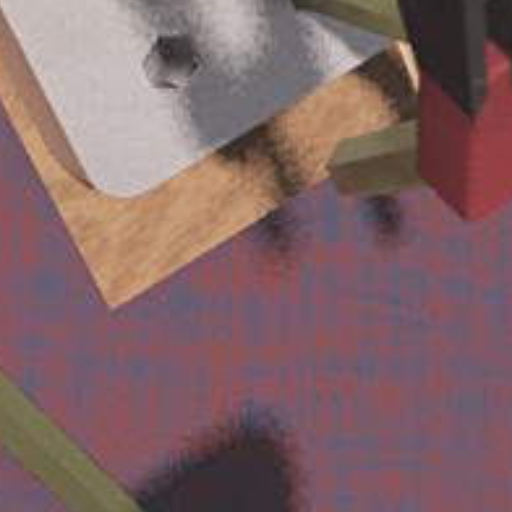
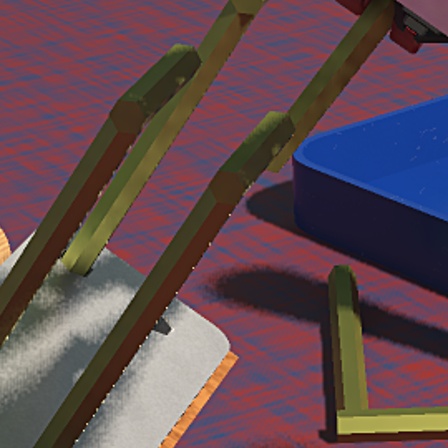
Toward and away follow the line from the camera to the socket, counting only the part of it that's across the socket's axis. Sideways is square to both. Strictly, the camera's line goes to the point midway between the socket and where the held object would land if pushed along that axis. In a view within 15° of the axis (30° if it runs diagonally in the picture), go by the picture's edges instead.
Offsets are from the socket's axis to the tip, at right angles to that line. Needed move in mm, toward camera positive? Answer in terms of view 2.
3.3 mm
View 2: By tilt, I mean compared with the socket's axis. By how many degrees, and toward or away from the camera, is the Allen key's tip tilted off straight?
21 degrees, away from the camera.
